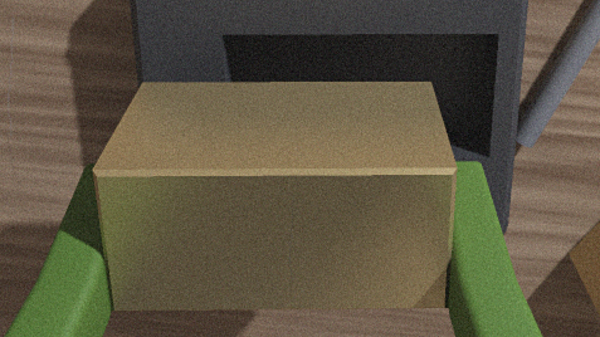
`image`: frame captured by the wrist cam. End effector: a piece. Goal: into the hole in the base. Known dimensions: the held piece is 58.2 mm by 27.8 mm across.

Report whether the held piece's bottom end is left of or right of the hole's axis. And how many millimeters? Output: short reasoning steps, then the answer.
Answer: Leading end at (289, 141), hole at (360, 98)
Gap along the axis ≈ 16.2 mm
Pushed straight in, it lands at (292, 109)
Its miss has a component of 67.4 px left
Scale that way ≈ 4.38 px/mm
Offset = 67.4 / 4.38 = 15.4 mm
Answer: 15.4 mm left
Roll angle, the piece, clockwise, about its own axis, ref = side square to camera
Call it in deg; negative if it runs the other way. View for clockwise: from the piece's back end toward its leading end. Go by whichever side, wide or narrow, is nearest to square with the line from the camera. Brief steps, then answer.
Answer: Across its leading end, its midline runs from (153, 142) to (423, 140)
Square to the camera, that would run from (153, 127) to (422, 155)
So it's rolled about 7° counterclockwise
Answer: -7
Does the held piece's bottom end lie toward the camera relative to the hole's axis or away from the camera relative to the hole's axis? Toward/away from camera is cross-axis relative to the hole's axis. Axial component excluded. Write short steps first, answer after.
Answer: Leading end at (289, 141), hole at (360, 98)
Gap along the axis ≈ 16.2 mm
Pushed straight in, it lands at (292, 109)
Its miss has a component of 12.4 px away from the camera
Scale that way ≈ 4.01 px/mm
Offset = 12.4 / 4.01 = 3.1 mm
Answer: away
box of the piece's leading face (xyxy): [147, 83, 426, 196]
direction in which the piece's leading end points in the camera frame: [-0.02, -0.37, 0.93]
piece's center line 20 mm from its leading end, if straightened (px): (283, 190)
